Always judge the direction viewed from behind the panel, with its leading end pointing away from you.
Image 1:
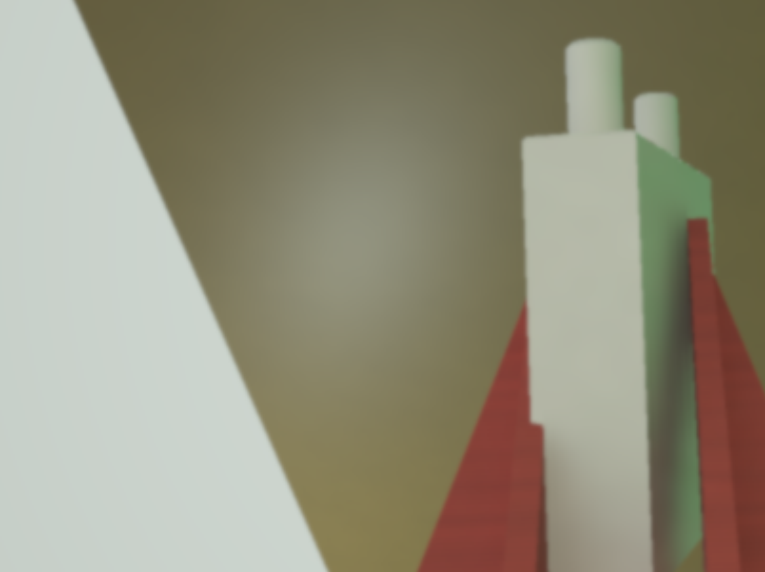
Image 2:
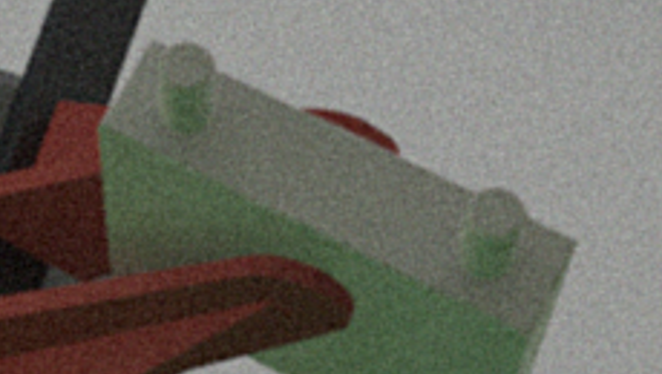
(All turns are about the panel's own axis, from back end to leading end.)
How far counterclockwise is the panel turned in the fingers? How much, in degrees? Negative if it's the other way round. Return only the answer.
11
